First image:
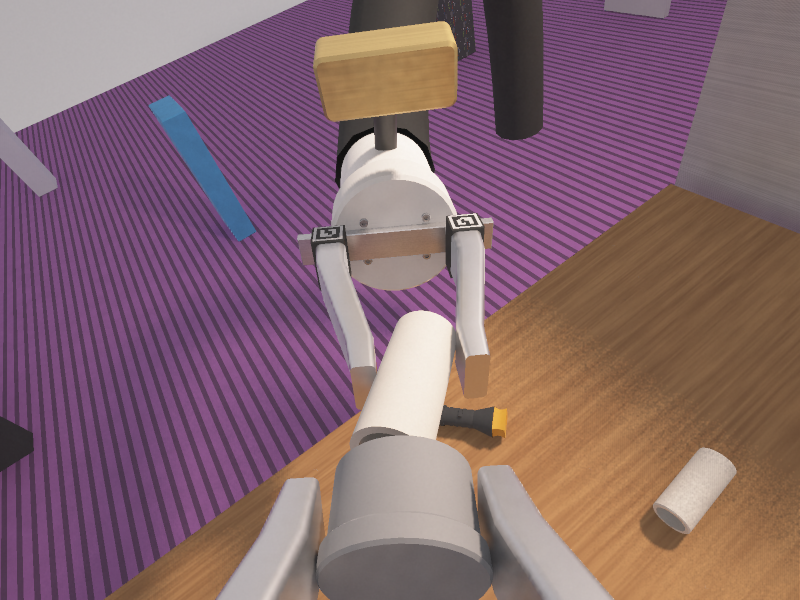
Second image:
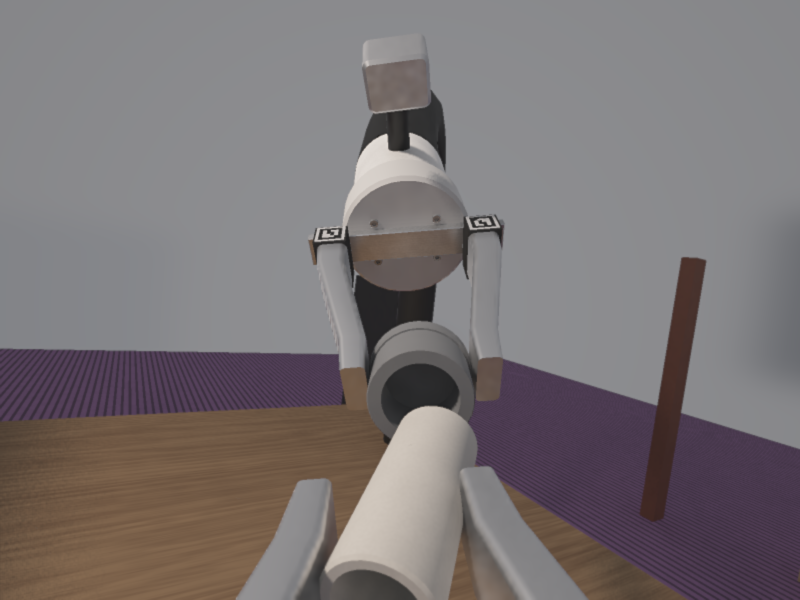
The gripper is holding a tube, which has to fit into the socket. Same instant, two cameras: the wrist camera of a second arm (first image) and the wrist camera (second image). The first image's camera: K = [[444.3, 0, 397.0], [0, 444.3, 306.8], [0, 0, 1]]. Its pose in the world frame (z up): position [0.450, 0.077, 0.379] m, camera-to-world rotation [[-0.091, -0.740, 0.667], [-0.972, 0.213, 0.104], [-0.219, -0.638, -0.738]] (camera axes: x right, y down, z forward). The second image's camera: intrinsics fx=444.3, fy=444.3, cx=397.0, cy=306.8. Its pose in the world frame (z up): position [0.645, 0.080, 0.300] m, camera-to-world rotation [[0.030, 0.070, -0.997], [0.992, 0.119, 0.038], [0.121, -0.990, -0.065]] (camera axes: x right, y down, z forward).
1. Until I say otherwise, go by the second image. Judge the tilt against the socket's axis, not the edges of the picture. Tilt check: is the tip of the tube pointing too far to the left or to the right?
right
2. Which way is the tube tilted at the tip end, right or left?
Right
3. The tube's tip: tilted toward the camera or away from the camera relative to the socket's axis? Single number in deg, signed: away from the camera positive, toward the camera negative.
-1
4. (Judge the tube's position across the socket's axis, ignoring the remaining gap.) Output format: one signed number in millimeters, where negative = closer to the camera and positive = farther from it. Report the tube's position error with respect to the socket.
8.2
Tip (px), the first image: (389, 454)
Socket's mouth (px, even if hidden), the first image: (403, 477)
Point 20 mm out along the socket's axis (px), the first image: (402, 418)
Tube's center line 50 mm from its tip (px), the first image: (421, 348)
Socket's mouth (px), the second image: (420, 400)
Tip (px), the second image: (436, 442)
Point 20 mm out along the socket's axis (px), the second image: (420, 432)
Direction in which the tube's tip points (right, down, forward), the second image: [0.28, -0.28, 0.92]
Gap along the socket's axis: 13.1 mm
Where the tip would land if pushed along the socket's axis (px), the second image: (434, 421)
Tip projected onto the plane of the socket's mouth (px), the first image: (388, 494)
